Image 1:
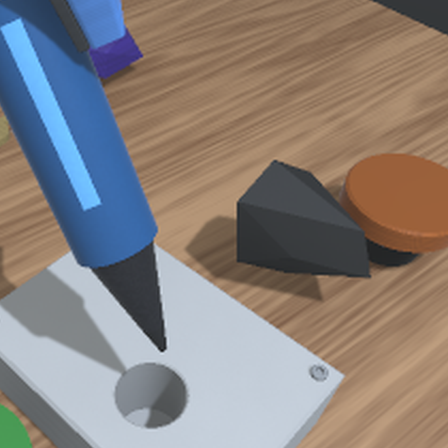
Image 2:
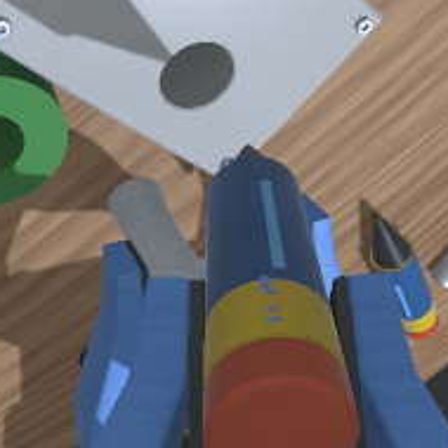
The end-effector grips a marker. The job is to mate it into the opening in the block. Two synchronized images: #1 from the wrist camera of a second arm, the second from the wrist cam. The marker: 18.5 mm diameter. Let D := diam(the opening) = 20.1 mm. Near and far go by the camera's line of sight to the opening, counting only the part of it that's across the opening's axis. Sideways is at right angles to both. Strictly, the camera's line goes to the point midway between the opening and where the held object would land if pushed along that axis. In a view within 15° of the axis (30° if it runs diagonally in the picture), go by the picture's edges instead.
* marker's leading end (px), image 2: (247, 148)
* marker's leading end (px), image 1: (163, 349)
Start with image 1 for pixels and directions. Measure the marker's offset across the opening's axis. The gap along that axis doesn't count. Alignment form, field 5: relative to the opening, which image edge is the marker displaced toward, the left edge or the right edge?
Right edge
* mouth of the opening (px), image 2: (197, 77)
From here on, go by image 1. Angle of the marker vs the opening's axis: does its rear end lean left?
yes
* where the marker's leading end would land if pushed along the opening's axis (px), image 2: (205, 84)
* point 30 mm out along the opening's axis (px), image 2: (246, 149)
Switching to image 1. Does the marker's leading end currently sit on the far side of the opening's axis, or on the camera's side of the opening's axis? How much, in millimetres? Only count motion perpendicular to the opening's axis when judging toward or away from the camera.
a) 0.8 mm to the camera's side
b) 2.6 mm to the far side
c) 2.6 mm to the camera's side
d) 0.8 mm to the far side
c
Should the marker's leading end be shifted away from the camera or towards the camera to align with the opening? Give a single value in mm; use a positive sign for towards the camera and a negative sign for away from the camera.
-2.6
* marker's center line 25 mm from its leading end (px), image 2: (252, 190)
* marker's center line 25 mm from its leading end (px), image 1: (124, 260)
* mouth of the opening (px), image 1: (150, 392)
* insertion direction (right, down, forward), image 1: [0.00, 0.61, 0.79]
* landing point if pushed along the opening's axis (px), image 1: (158, 402)
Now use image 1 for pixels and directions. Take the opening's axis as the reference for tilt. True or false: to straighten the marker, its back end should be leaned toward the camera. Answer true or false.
true
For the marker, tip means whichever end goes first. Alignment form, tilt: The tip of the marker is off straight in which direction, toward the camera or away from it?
The tip is off straight by 19° toward the camera.
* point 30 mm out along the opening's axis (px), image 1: (154, 331)
